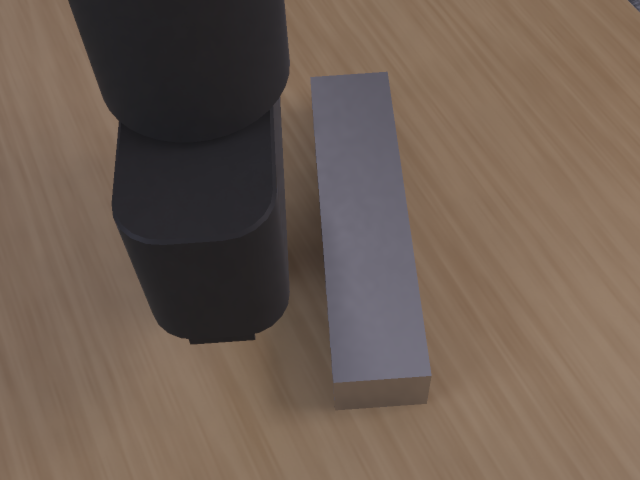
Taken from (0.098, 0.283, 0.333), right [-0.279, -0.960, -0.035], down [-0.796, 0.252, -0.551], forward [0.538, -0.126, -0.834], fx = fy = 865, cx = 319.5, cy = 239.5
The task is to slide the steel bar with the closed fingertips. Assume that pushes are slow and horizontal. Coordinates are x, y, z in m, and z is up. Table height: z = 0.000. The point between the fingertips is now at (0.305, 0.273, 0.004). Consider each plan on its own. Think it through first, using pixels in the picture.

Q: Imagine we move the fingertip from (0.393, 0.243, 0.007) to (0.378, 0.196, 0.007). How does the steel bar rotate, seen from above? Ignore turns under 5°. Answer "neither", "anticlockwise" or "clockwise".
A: Center of mass: (363, 226)
Path: (255, 109) to (352, 108)
Looking along the push, its line passes 0.076 m left of the center of mass.
Pushing on the left turns it clockwise.
Answer: clockwise

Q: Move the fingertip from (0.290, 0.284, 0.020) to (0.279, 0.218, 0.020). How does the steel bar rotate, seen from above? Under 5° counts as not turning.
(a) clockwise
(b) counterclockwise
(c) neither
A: Center of mass: (363, 226)
Path: (215, 287) to (374, 267)
Looking along the push, its line passes 0.026 m right of the center of mass.
Pushing on the right turns it counterclockwise.
Answer: b
